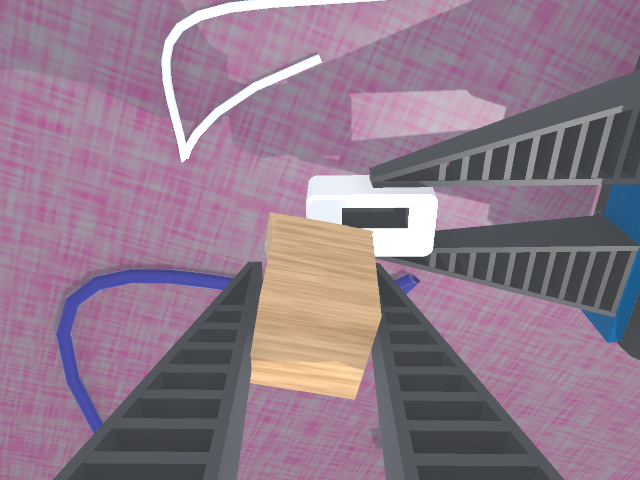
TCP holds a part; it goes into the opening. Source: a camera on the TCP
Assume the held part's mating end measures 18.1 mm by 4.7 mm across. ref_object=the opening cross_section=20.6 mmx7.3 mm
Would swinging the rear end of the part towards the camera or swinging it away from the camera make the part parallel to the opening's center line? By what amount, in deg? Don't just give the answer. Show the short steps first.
Tip at (319, 227)
50 mm back along its center line: (311, 338)
If it were straight, that would be at (311, 338)
The difference has a component of 0.0 px away from the camera
At about 3.48 px/mm, that's 0.0 / 3.48 = 0.0 mm
Its rear end leans asin(0.0 / 50) = 0° that way
Answer: 0°

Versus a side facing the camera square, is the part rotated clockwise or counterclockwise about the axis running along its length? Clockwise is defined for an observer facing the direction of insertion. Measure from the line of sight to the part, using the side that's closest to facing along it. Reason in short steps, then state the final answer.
Across its tip, its midline runs from (291, 222) to (346, 232)
Square to the camera, that would run from (291, 225) to (347, 229)
So it's rolled about 7° clockwise
Answer: clockwise

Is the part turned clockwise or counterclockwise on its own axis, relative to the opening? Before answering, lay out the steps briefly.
Across its tip, its midline runs from (291, 222) to (346, 232)
Matched to the opening, that would run from (291, 227) to (347, 227)
So it's rolled about 12° clockwise
Answer: clockwise

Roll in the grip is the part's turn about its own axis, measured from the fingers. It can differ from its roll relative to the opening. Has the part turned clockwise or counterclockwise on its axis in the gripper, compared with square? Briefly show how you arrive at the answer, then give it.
Across its tip, its midline runs from (291, 222) to (346, 232)
Square in the fingers, that would run from (290, 226) to (347, 227)
So it's rolled about 10° clockwise
Answer: clockwise

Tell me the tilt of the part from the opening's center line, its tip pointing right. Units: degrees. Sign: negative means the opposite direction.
0
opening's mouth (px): (375, 218)
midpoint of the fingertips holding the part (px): (313, 274)
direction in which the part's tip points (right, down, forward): [0.03, -0.51, 0.86]
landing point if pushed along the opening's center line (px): (319, 219)
